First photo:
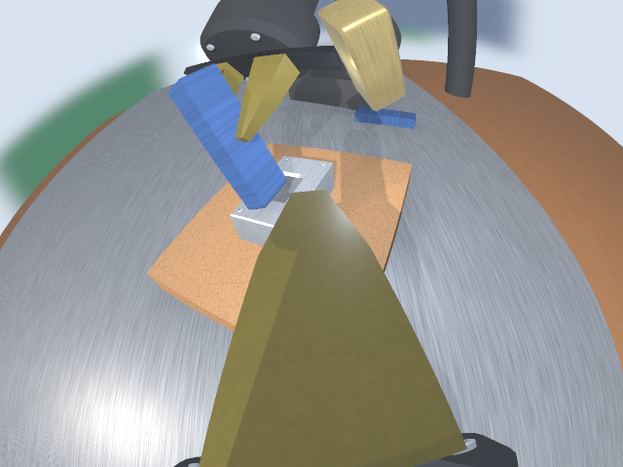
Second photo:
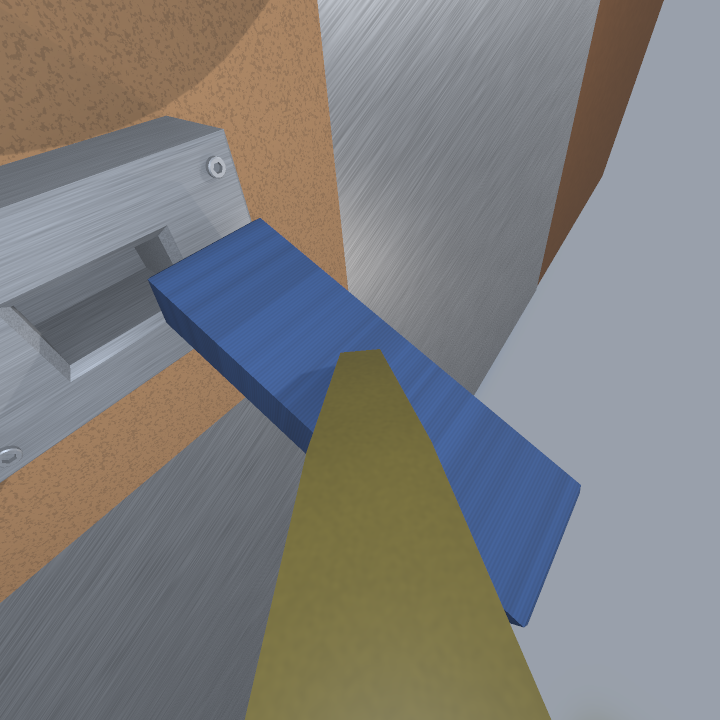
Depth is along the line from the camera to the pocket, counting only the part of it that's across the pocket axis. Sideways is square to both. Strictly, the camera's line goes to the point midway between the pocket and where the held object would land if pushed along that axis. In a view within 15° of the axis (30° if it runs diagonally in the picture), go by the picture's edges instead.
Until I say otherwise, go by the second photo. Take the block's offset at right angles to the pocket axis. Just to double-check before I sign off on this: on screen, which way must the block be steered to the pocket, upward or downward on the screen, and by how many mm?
Downward, 16.7 mm
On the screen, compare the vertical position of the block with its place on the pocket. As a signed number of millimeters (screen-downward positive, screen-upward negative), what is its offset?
-16.7 mm
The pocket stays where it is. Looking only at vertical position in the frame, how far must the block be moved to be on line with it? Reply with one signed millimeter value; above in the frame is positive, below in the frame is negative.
-16.7 mm
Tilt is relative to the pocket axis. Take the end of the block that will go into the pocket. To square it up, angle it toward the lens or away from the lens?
Away from the lens
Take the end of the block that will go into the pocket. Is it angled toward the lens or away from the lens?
Toward the lens
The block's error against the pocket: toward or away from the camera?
Away
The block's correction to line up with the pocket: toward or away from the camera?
Toward
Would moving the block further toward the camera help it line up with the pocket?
Yes
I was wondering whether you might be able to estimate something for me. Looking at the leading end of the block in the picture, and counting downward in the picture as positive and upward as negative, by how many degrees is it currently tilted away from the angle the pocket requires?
-9°
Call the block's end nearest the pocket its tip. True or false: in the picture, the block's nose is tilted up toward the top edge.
True
